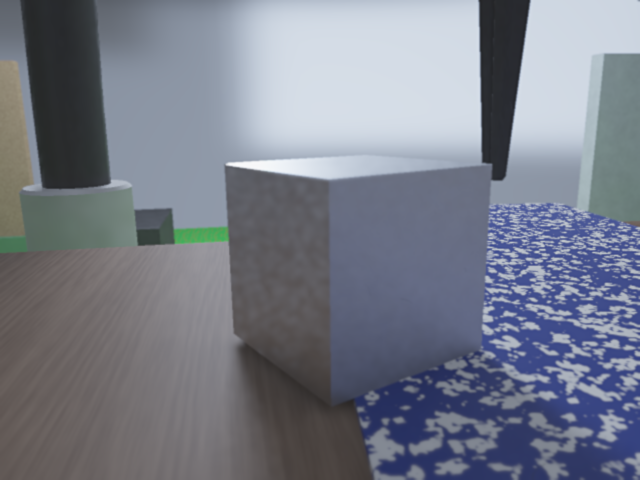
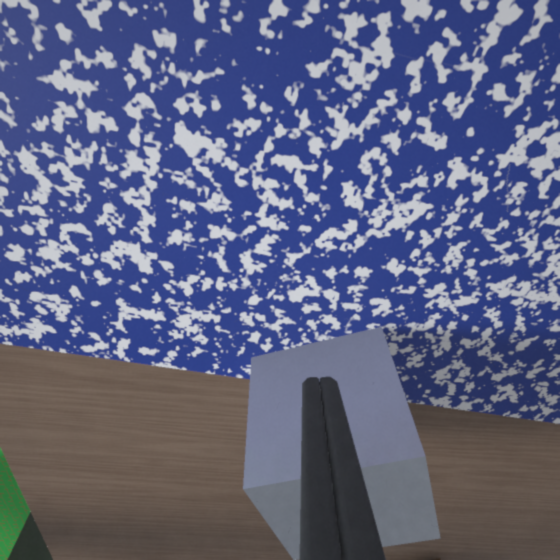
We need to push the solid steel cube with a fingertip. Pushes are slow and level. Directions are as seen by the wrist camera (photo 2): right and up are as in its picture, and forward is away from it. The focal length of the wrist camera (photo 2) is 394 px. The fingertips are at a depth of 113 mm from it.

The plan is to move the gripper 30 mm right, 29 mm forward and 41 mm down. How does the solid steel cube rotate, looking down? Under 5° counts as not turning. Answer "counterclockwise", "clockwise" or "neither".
clockwise

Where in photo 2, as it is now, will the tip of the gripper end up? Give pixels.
(395, 474)

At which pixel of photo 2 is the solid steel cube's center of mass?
(338, 440)

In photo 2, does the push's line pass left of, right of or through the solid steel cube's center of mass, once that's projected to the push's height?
Right of it
